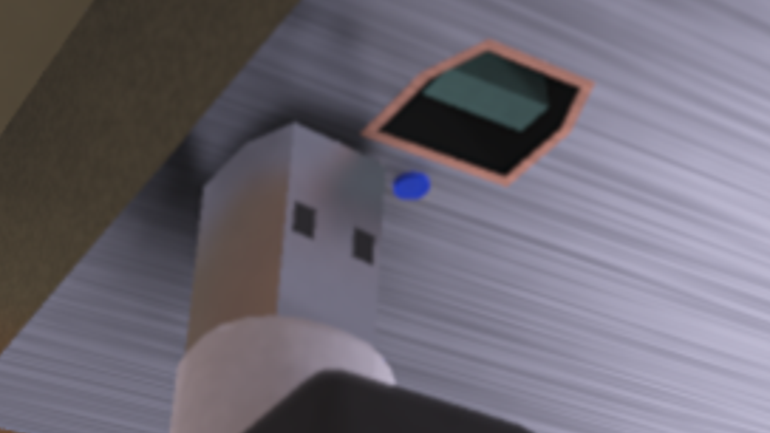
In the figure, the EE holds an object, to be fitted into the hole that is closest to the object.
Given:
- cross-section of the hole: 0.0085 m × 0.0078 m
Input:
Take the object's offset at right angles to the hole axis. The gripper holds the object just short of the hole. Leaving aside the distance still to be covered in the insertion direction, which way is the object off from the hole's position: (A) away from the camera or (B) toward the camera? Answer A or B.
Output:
A
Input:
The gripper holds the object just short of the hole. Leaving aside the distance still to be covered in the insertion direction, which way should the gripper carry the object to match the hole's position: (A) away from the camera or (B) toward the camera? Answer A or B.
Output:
B
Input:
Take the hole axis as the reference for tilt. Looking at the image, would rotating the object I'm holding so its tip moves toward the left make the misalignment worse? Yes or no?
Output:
No
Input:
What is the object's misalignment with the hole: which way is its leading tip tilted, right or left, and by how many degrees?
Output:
Right, 7 degrees
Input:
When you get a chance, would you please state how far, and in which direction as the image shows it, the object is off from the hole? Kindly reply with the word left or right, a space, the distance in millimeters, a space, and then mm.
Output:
left 9.7 mm
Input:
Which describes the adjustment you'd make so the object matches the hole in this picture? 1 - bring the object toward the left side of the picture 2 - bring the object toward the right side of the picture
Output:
2
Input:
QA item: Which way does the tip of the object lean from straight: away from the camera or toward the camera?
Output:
The tip leans 2° away from the camera.
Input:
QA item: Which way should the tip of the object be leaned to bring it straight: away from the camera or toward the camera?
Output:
The tip should be leaned 2° toward the camera.
